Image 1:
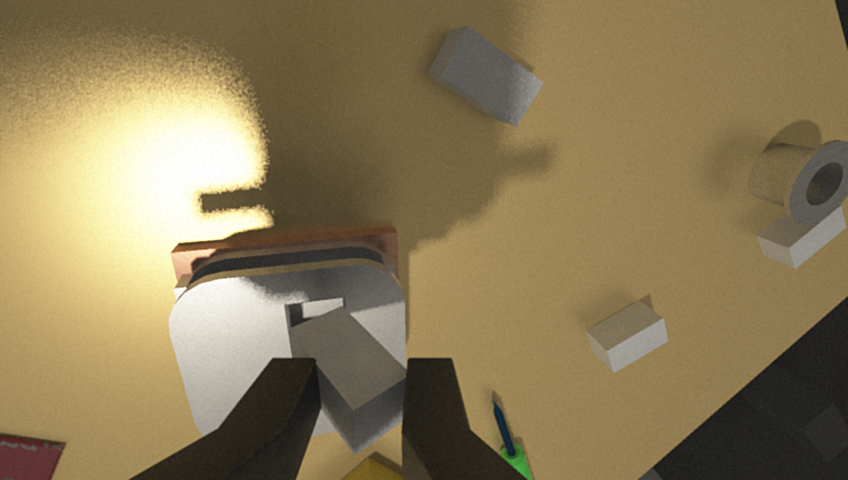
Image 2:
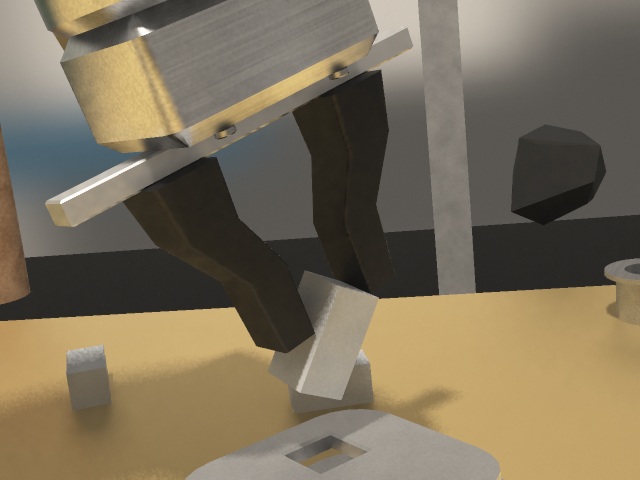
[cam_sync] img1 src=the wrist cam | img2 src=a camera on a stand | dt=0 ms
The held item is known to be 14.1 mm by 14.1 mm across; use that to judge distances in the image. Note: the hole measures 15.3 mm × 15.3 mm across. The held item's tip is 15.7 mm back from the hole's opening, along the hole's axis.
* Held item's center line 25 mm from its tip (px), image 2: x=338, y=293
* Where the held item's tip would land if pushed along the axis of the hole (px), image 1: x=317, y=305
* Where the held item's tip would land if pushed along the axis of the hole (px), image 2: x=310, y=443
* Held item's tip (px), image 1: x=318, y=338
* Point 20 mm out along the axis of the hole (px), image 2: x=317, y=376
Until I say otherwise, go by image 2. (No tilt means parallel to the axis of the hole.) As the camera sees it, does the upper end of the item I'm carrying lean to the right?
Yes
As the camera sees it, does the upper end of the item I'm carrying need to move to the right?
No
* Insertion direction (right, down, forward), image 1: [-0.26, -0.38, 0.89]
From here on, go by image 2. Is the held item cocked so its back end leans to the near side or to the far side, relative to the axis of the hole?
Far side
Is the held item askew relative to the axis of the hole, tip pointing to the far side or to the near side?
Near side
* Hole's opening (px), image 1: x=317, y=325
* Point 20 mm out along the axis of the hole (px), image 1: x=319, y=371
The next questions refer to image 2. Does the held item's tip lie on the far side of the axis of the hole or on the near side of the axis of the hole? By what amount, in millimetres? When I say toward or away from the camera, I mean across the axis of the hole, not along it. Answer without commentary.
Far side, 6 mm
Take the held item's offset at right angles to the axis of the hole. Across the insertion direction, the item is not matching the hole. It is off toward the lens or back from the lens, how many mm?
Back from the lens, 6 mm.
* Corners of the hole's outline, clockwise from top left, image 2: x=283, y=453, x=330, y=432, x=368, y=449, x=321, y=472
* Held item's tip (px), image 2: x=304, y=386
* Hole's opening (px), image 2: x=325, y=451
